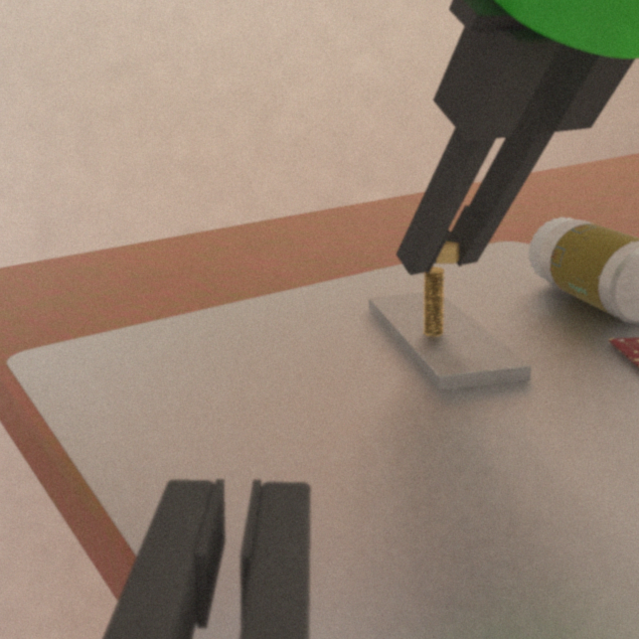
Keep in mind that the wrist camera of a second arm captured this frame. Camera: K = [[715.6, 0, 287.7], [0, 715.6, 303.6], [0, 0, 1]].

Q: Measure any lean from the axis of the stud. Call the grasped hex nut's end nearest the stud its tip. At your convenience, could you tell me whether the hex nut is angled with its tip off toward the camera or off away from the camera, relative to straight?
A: Toward
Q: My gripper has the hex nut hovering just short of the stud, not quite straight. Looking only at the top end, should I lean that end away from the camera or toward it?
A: Toward the camera.
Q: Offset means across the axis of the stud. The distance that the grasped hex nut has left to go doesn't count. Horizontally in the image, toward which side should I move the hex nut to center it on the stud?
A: The left.
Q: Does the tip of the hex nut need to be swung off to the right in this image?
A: Yes.
